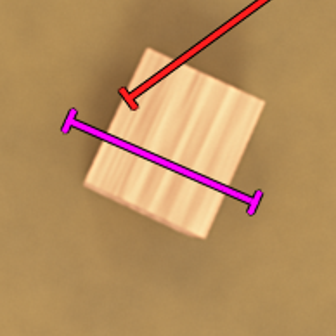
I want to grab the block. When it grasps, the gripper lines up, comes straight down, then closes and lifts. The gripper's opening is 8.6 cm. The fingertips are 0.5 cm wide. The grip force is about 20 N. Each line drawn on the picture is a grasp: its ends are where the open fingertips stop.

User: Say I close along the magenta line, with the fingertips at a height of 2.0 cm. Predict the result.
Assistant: It's held firmly, and lifts cleanly.
